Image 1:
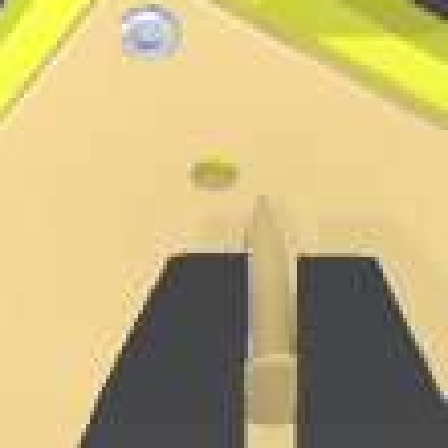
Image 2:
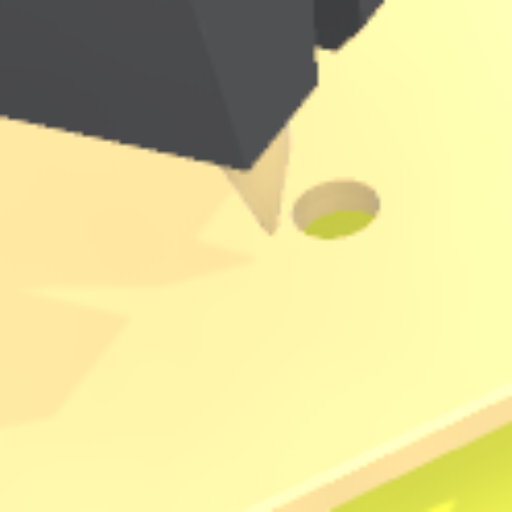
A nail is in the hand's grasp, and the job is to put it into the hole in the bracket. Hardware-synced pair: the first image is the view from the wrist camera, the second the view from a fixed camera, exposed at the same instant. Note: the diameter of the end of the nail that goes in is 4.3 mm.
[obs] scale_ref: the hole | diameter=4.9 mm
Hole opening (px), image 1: (214, 175)
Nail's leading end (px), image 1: (260, 197)
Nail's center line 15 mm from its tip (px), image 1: (269, 305)
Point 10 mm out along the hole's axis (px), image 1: (215, 245)
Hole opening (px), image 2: (335, 209)
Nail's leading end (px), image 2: (271, 230)
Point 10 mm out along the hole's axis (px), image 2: (309, 70)
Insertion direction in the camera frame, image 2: [0.04, 0.78, 0.62]
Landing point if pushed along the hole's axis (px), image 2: (277, 260)
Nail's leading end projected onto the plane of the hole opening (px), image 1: (259, 182)
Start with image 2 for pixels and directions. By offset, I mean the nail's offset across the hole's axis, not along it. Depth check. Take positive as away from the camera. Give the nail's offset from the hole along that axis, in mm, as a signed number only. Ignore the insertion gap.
-3.2
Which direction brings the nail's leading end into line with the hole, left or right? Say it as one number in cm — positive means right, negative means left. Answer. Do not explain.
0.36
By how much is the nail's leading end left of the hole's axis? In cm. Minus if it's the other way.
0.36
